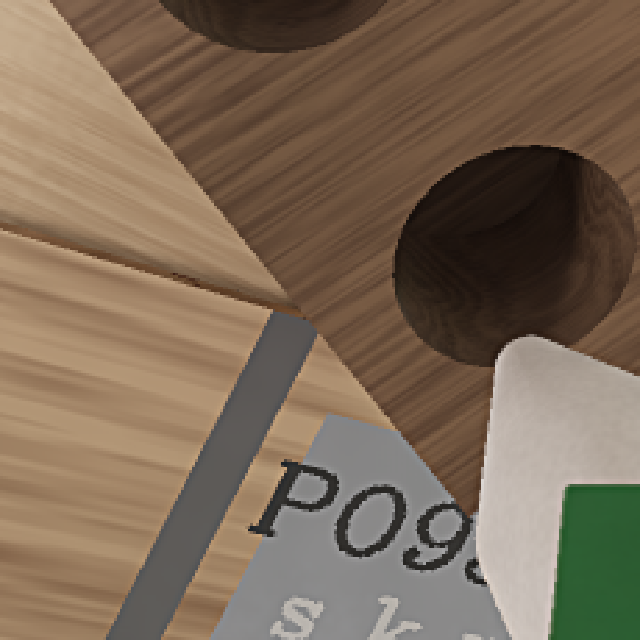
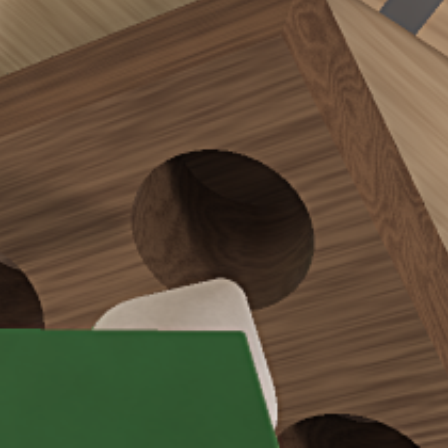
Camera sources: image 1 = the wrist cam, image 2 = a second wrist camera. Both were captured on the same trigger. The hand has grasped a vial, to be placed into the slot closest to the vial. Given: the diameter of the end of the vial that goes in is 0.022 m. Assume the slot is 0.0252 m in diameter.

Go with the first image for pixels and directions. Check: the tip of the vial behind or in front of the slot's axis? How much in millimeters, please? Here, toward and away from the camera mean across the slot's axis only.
behind, 0.1 mm
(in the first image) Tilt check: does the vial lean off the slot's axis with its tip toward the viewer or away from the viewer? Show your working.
Tip at [524, 361]
10 mm back along its center line: [562, 428]
If it were straight, that would be at [550, 424]
The difference has a component of 9.9 px away from the viewer
At about 9.45 px/mm, that's 9.9 / 9.45 = 1.0 mm
Its back end leans asin(1.0 / 10) = 6° that way, so its tip points toward the viewer
So: toward
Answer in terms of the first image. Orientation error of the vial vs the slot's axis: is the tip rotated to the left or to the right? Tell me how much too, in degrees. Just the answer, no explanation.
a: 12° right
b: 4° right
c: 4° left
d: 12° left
c
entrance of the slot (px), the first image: [517, 258]
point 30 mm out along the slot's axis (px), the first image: [597, 429]
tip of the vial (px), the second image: [224, 299]
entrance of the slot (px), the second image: [220, 232]
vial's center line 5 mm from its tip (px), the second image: [213, 320]
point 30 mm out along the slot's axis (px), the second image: [176, 373]
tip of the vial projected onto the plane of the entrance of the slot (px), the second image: [244, 228]
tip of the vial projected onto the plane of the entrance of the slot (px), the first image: [487, 274]
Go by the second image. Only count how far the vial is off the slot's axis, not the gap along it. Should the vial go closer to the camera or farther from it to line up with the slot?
Farther
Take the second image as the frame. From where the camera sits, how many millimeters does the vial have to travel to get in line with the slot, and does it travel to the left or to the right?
2.9 mm, to the left
